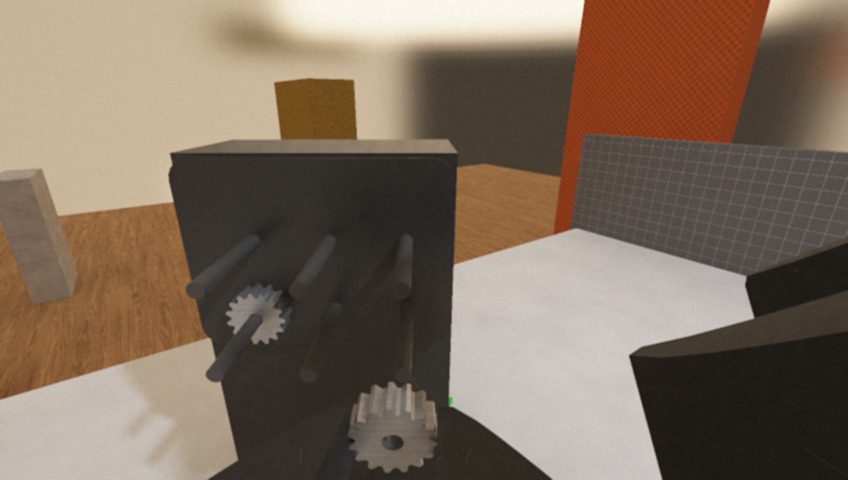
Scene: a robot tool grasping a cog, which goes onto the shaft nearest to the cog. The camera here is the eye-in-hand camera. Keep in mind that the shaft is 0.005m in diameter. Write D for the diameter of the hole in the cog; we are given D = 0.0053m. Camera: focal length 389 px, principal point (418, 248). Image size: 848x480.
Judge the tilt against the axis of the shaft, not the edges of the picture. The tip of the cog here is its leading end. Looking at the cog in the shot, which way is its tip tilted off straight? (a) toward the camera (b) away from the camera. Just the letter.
a

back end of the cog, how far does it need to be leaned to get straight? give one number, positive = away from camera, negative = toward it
-4°

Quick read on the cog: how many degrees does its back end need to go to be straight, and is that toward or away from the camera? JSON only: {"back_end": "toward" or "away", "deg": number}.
{"back_end": "toward", "deg": 4}

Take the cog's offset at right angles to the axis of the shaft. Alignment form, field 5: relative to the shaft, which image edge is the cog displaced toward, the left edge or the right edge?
Left edge
